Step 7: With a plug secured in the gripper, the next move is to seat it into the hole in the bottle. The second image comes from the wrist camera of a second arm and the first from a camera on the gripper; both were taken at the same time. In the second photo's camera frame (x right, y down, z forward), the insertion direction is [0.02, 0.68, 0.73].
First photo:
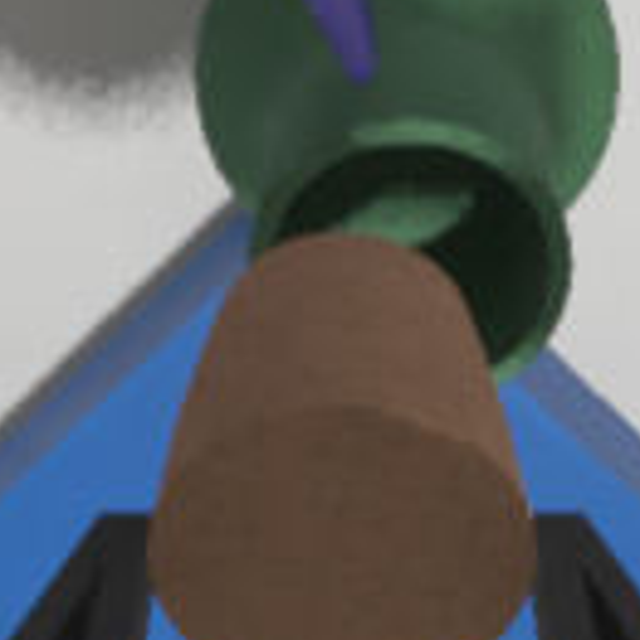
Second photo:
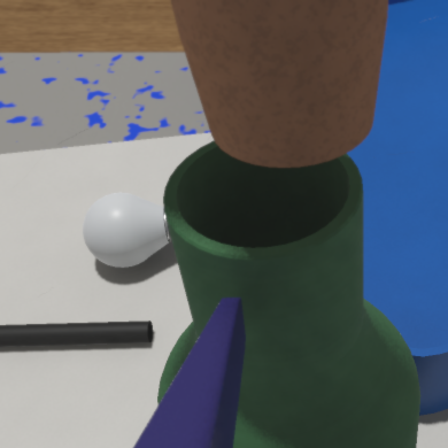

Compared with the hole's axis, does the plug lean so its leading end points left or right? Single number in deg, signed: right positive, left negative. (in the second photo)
0
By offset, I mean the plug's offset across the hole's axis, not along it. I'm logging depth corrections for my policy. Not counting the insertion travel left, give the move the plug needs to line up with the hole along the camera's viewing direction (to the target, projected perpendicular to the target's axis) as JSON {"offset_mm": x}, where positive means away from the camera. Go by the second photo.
{"offset_mm": 3.2}
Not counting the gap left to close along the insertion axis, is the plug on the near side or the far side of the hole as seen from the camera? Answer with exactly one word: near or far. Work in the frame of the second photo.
near
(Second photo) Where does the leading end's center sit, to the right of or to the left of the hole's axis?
Right
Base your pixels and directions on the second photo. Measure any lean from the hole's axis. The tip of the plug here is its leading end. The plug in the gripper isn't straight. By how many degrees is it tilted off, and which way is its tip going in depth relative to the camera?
3°, tip toward the camera
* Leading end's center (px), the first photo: [342, 347]
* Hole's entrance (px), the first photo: [410, 273]
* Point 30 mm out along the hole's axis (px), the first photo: [412, 425]
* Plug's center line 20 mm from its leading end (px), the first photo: [342, 471]
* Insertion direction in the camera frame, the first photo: [0.03, -0.51, 0.86]
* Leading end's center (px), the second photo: [292, 119]
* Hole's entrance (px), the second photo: [263, 186]
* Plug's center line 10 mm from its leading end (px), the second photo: [286, 59]
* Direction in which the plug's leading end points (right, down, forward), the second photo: [0.03, 0.72, 0.69]
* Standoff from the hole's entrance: 15.3 mm
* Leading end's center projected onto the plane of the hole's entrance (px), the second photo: [298, 195]
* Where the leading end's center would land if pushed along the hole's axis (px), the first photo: [346, 276]
